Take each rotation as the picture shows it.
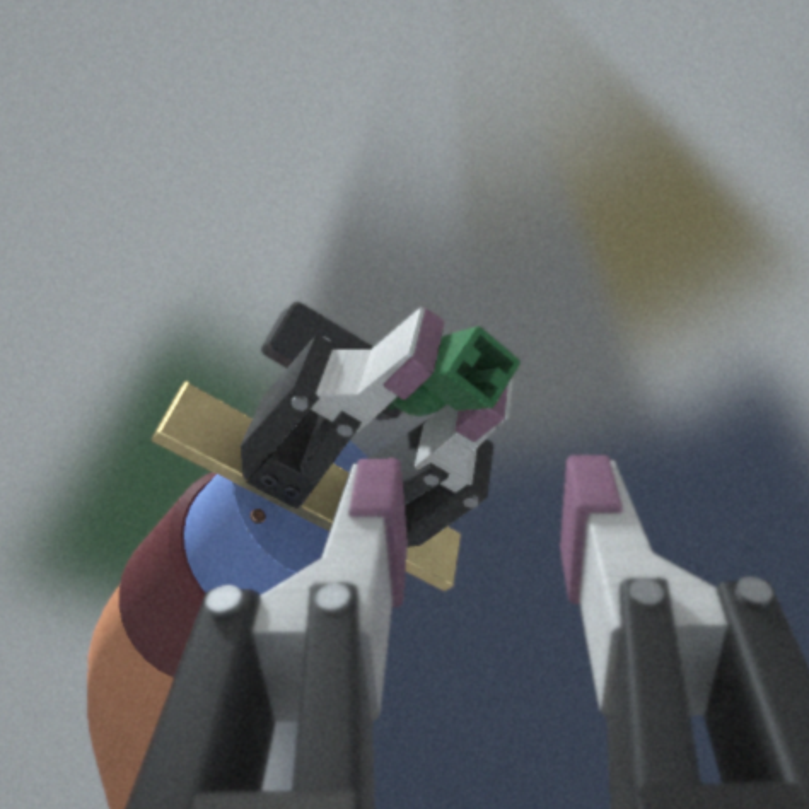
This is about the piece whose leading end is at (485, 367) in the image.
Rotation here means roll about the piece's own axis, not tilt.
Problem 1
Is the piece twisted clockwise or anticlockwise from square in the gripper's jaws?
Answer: Clockwise
